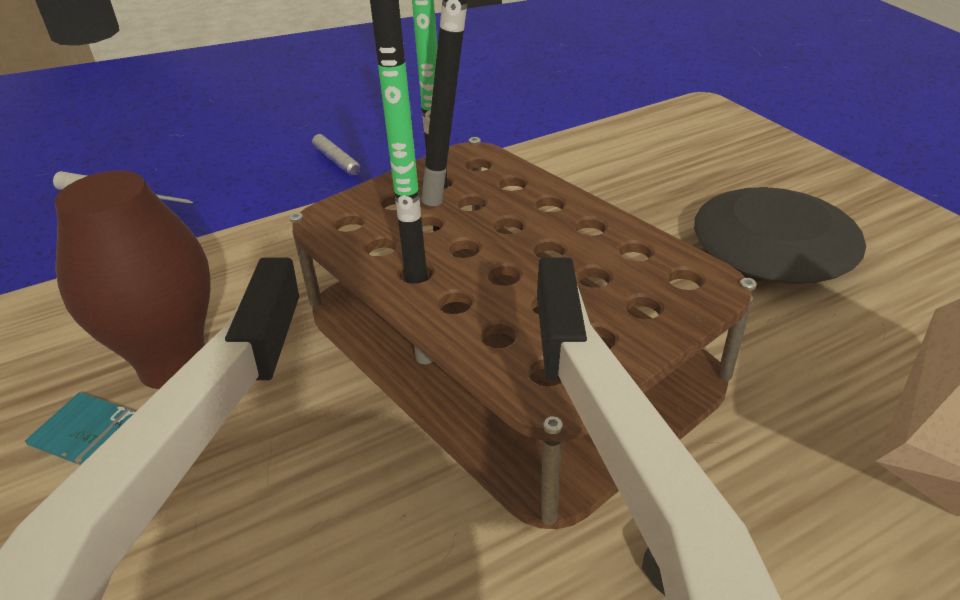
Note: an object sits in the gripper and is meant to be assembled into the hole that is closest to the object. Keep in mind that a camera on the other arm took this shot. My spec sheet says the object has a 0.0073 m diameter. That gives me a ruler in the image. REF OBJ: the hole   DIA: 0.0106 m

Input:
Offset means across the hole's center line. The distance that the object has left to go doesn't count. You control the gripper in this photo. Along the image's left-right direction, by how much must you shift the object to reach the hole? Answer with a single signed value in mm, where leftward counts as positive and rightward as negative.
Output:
+2.0 mm

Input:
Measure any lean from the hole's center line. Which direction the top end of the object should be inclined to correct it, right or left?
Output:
It should be inclined to the left.

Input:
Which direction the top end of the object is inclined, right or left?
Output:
It is inclined to the right.

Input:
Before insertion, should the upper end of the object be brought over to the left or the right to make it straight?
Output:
left
